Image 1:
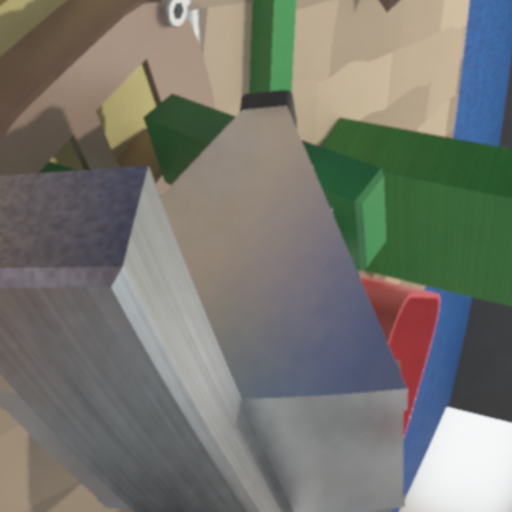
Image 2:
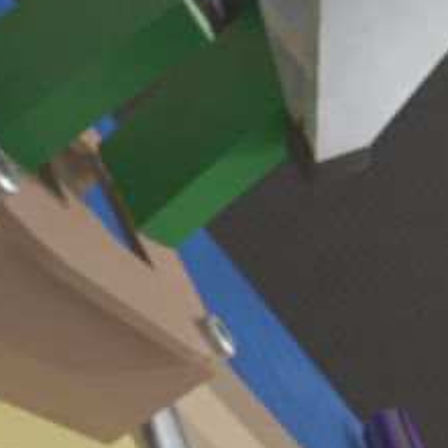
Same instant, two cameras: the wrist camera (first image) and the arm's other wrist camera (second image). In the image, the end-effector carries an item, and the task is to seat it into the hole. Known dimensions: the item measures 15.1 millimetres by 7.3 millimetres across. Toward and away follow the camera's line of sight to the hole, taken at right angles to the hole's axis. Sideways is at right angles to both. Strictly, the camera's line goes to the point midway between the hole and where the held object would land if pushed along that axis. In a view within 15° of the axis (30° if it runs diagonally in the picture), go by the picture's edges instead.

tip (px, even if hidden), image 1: (165, 137)
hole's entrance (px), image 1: (141, 134)
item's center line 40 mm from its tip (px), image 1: (363, 218)
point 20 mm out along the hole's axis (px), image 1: (240, 158)
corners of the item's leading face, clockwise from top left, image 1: (144, 116), (167, 97), (184, 156), (163, 176)
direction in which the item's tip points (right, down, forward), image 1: [-0.82, -0.26, 0.50]
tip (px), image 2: (130, 200)
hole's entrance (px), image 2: (95, 183)
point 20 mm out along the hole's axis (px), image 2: (229, 88)
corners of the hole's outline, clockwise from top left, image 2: (35, 97), (94, 150), (156, 272), (96, 225)
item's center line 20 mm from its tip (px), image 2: (253, 93)
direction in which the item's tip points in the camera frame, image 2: [-0.75, 0.57, 0.34]
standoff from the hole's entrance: 2.2 mm
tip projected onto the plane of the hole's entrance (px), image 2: (115, 210)
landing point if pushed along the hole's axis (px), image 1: (155, 135)
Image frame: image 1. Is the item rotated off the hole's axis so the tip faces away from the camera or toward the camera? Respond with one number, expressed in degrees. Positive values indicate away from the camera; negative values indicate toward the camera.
6
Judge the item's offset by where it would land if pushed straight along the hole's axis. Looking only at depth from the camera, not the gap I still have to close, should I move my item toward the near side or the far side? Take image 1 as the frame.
Toward the near side.
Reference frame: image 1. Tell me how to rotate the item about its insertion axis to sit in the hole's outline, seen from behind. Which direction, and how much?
Counterclockwise, 2 degrees
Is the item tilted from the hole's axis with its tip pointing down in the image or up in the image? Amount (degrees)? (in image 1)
up, 7 deg
